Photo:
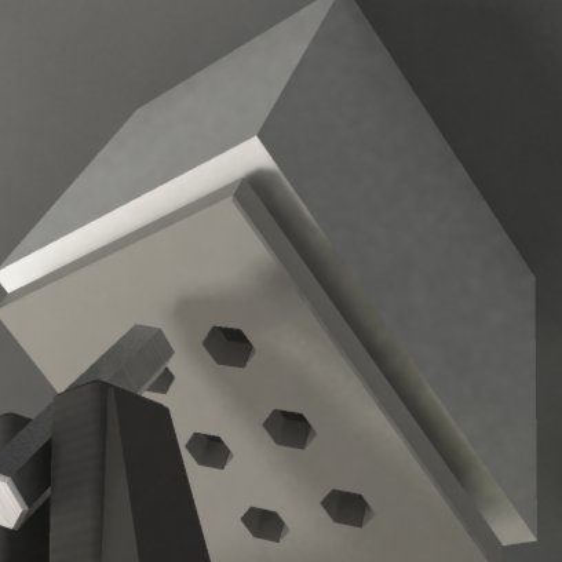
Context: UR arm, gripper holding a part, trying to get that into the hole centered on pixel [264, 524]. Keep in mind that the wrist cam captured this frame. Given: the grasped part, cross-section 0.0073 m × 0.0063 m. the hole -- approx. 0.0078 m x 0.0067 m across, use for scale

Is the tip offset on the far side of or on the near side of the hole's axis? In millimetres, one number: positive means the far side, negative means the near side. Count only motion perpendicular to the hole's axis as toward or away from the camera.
-32
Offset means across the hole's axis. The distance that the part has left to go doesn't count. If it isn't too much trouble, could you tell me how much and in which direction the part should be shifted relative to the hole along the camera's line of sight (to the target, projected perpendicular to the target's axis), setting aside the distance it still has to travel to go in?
32 mm away from the camera
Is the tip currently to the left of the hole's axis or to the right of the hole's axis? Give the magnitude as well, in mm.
24 mm left
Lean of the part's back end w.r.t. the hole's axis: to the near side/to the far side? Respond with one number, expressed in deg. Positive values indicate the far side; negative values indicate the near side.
-7.6
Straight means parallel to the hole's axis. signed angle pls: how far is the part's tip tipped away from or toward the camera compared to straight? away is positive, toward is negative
+7.6°
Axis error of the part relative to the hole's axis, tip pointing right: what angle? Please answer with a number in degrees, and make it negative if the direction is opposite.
8.5
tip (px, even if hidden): (150, 346)
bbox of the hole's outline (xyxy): [241, 506, 288, 542]
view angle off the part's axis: 37.9°
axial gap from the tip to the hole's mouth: 8 mm
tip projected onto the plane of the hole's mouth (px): (170, 310)
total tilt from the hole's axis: 11.4°
